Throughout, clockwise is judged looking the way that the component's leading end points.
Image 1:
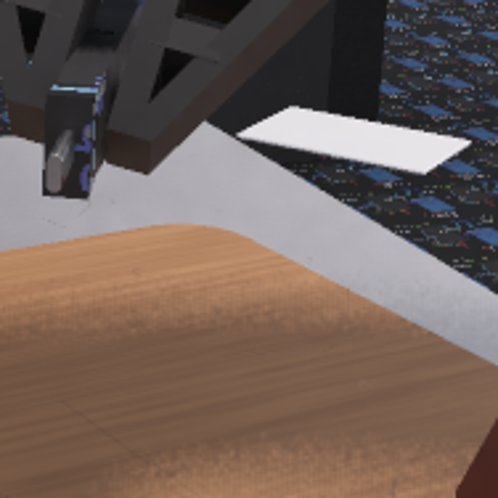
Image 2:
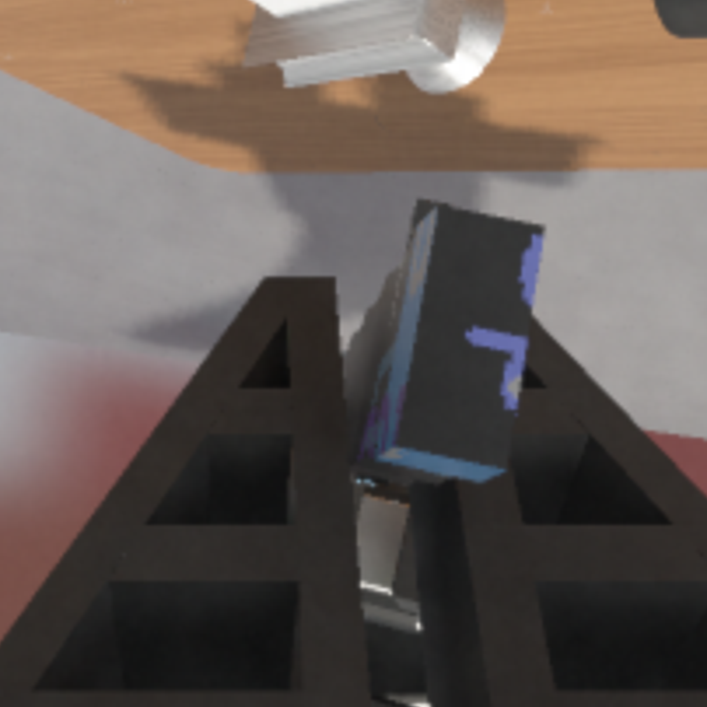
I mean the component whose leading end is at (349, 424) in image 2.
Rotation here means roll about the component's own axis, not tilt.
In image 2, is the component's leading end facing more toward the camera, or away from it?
away

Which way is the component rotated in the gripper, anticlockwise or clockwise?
clockwise

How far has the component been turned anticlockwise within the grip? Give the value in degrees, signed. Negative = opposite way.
-12
